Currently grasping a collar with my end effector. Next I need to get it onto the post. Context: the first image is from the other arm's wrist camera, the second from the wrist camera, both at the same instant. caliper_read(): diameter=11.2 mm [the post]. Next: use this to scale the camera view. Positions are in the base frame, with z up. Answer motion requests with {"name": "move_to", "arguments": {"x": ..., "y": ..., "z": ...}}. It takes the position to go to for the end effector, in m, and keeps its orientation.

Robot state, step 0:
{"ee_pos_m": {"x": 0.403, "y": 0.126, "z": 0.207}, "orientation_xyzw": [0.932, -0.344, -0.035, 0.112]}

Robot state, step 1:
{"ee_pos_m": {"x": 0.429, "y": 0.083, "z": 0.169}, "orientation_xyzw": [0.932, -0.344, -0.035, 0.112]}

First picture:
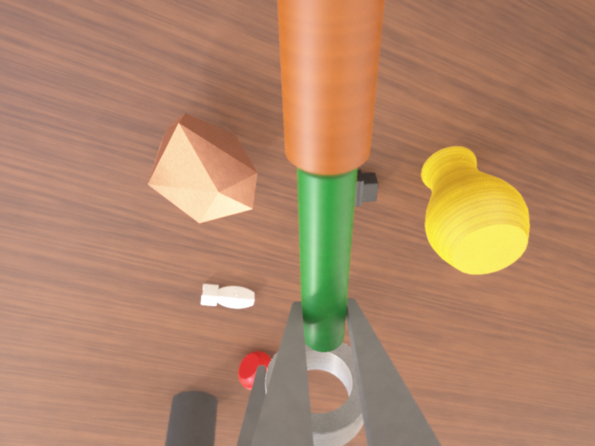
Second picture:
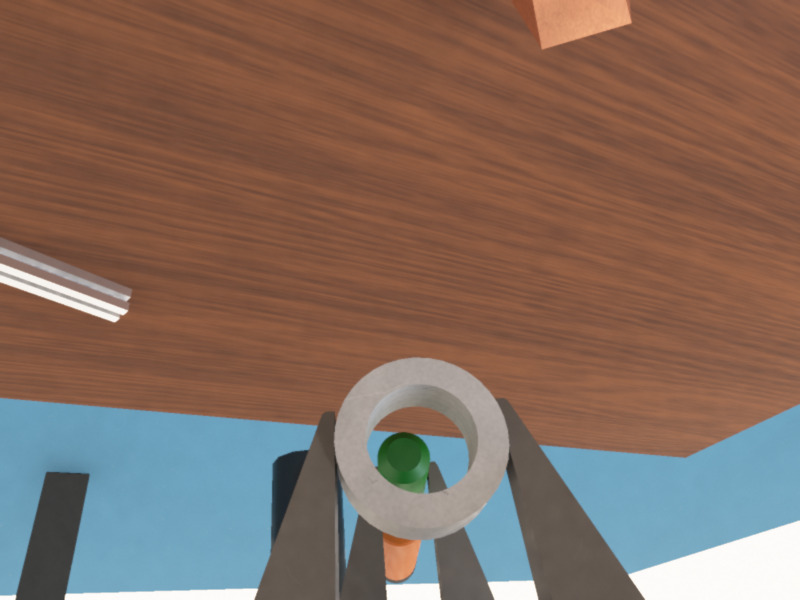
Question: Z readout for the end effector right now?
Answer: 0.169 m
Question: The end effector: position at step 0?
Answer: {"x": 0.403, "y": 0.126, "z": 0.207}
